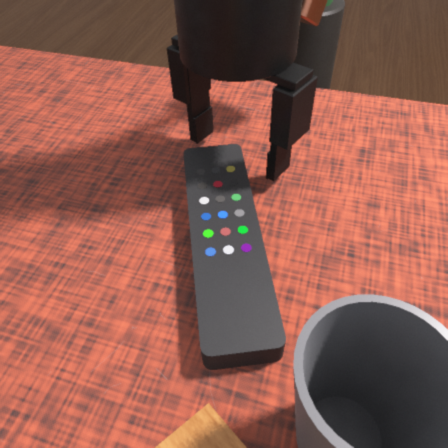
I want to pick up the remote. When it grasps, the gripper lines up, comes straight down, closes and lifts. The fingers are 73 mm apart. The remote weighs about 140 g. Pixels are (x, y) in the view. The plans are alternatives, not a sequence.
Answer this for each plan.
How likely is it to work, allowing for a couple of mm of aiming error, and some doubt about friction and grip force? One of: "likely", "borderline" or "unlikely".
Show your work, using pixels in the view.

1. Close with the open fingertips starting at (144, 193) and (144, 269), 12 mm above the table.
Way in: clear.
Between the pads: nothing. They close 21 mm to the side of it.
Answer: unlikely

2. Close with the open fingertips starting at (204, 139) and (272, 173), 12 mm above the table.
Way in: clear.
The fingers overlap it by 8 mm from their tips.
They only catch its edge, so the first finger pushes it aside.
Answer: unlikely

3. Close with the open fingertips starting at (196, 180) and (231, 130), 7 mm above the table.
Way in: a finger hits the remote at (184, 167).
Answer: unlikely
